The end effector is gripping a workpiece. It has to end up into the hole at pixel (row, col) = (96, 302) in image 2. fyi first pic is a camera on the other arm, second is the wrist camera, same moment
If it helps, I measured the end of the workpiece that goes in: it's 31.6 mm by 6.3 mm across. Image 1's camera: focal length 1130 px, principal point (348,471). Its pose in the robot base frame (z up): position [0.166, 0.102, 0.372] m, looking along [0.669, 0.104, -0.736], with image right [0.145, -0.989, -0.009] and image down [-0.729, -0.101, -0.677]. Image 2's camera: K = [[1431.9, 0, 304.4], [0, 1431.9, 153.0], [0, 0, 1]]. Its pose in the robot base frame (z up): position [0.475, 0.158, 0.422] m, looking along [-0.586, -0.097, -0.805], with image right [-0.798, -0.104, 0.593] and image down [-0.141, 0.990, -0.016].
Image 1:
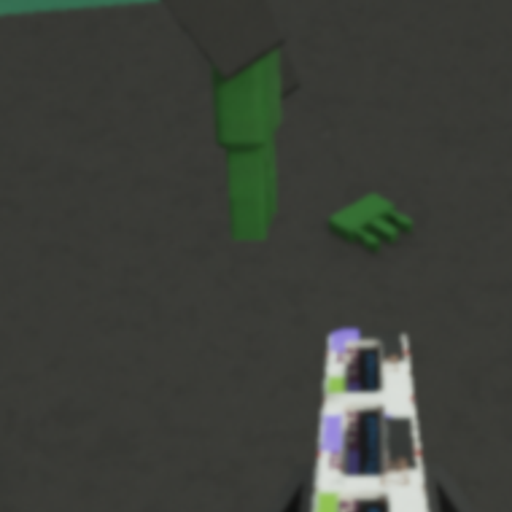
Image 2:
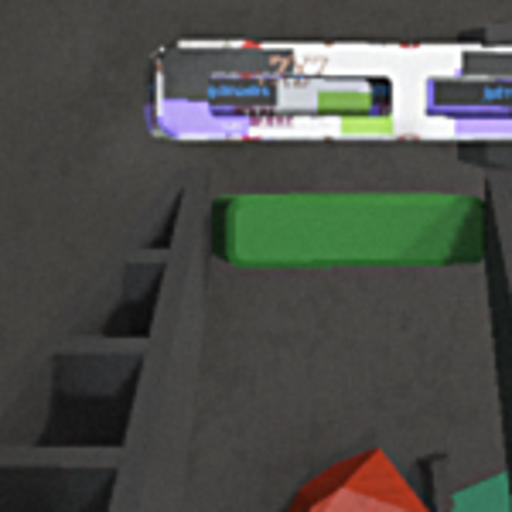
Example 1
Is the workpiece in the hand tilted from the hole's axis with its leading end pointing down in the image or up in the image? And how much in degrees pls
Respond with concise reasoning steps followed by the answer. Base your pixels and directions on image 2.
Leading end at (306,220)
30 mm back along its center line: (354,230)
If it were straight, that would be at (354,230)
The difference has a component of 0.4 px up in the image
At about 7.47 px/mm, that's 0.4 / 7.47 = 0.1 mm
Its tail end leans asin(0.1 / 30) = 0° that way
Final answer: 0 degrees
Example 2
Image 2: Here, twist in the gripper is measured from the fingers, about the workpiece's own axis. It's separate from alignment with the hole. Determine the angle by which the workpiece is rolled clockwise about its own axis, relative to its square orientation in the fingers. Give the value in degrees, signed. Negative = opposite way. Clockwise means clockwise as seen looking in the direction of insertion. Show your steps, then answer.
Across its leading end, its midline runs from (305,241) to (306,200)
Square in the fingers, that would run from (305,241) to (306,200)
So it's rolled about 0°
Final answer: 0
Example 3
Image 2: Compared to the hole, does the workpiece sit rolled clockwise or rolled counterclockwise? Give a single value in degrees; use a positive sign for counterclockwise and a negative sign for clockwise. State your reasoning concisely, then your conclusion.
Across its leading end, its midline runs from (305,241) to (306,200)
Matched to the hole, that would run from (306,241) to (305,200)
So it's rolled about 0°
Final answer: 0
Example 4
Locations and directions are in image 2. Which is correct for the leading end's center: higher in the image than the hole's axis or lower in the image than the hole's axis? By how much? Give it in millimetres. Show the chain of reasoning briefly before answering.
Leading end at (306,220), hole at (302,96)
Gap along the axis ≈ 27.1 mm
Pushed straight in, it lands at (272,213)
Its miss has a component of 117.9 px down in the image
Scale that way ≈ 5.77 px/mm
Offset = 117.9 / 5.77 = 20.4 mm
Final answer: lower, 20.4 mm
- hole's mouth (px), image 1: (363,365)
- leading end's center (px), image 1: (255,224)
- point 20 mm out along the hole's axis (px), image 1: (361,264)
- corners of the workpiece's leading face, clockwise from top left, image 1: (246,210), (277,210), (265,239), (231,239)
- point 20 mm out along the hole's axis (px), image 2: (329,90)
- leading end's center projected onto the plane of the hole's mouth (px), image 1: (262,358)
